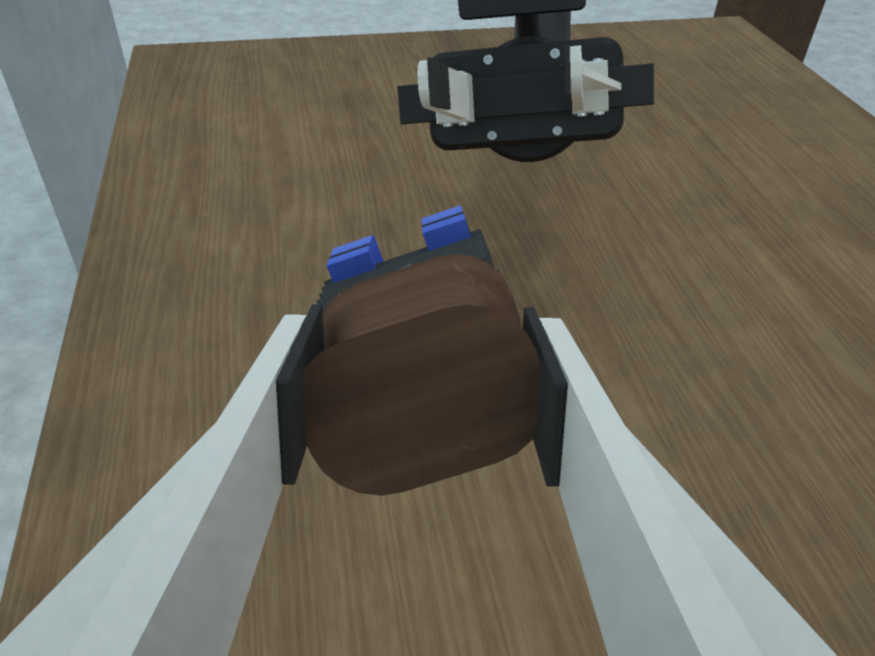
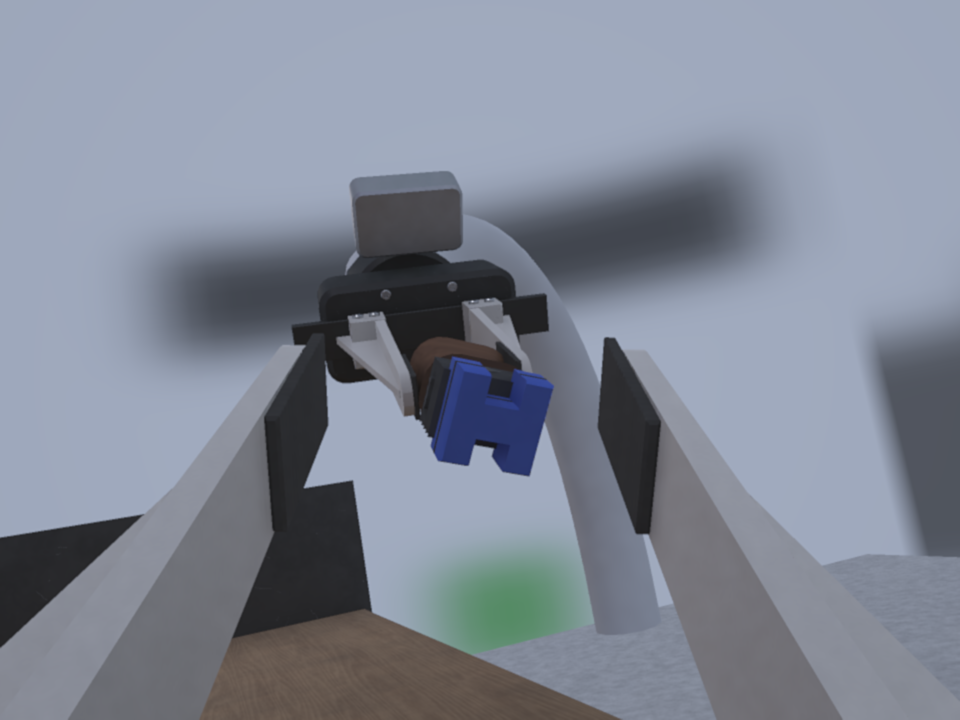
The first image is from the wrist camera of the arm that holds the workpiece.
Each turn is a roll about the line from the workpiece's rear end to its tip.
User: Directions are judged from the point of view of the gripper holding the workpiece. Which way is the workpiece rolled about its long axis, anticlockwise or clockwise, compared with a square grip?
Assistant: Anticlockwise
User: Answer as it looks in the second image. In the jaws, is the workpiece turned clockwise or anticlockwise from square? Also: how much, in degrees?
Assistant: Clockwise, 19.6°
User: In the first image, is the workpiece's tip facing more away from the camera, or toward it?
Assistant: Away
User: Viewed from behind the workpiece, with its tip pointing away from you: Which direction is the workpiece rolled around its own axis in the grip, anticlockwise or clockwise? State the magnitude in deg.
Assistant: Anticlockwise, 19.6°
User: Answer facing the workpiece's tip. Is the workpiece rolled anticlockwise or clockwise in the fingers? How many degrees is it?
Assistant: Clockwise, 19.6°
